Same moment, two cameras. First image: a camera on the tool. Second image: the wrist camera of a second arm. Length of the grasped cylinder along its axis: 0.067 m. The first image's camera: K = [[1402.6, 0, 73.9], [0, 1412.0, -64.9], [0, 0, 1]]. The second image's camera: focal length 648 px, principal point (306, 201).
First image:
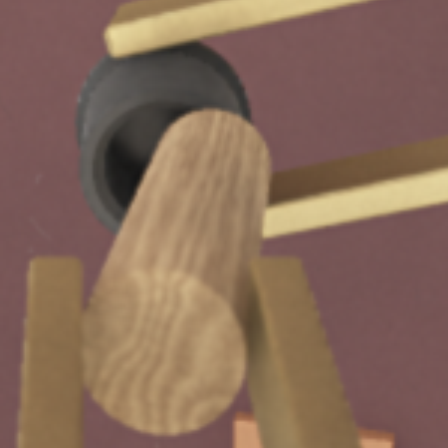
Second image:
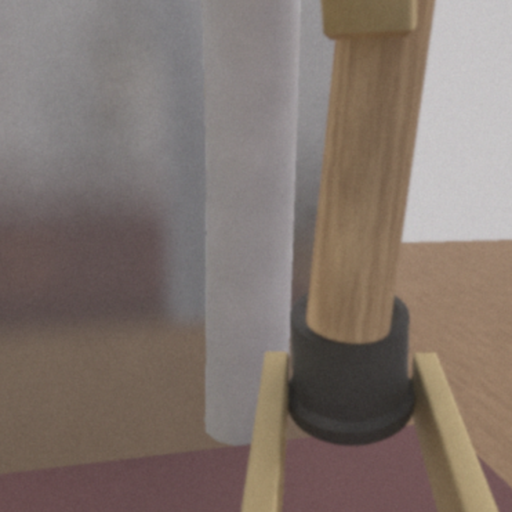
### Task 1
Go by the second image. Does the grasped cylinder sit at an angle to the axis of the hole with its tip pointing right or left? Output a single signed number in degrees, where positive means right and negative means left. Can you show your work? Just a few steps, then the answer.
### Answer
Tip at (347, 322)
50 mm back along its center line: (379, 64)
If it were straight, that would be at (343, 66)
The difference has a component of 36.0 px right
At about 5.8 px/mm, that's 36.0 / 5.8 = 6.2 mm
Its tail end leans asin(6.2 / 50) = 7° that way, so its tip points left
=> -7
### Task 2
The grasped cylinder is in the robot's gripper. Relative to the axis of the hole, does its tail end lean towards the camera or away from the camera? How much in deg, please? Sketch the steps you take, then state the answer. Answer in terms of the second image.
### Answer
If it were straight, the grasped cylinder would be seen about 59° from end-on
It's seen about 64° from end-on
Its tail end leans 64 - 59 = 5° away from the camera, so its tip points towards the camera
=> Away, 5°
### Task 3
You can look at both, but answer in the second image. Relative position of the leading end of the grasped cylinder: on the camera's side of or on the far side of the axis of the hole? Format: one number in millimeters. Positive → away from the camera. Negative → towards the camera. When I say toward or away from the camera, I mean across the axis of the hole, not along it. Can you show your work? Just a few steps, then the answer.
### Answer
The second image: tip at (347, 322), hole at (349, 311)
The first image: tip at (212, 166), hole at (164, 170)
Let g be the gap along the axis, d the offset away from the second image's camera, and s the offset to the right in the second image
s ≈ -0.3 mm
In the second image it looks -2.3 mm out along the axis: 0.86 g + 0.51 d = -2.3
In the first image it looks 6.9 mm across the axis (right is positive): -0.98 d - 0.19 s = 6.9
Solving: g = 1.5 mm, d = -7.0 mm
=> -7.0
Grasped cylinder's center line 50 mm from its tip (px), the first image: (177, 290)
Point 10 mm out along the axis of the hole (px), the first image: (165, 197)
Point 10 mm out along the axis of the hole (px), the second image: (348, 267)
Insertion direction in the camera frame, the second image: [0.04, 0.93, 0.35]
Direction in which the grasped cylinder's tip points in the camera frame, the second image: [-0.09, 0.96, 0.27]
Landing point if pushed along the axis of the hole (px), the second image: (347, 329)
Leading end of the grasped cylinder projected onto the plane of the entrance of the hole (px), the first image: (212, 162)
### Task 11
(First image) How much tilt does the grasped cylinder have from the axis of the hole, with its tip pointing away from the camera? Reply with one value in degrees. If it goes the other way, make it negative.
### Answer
6
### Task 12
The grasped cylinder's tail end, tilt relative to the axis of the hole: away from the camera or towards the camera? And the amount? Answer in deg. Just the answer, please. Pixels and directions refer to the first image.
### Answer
Towards, 6°
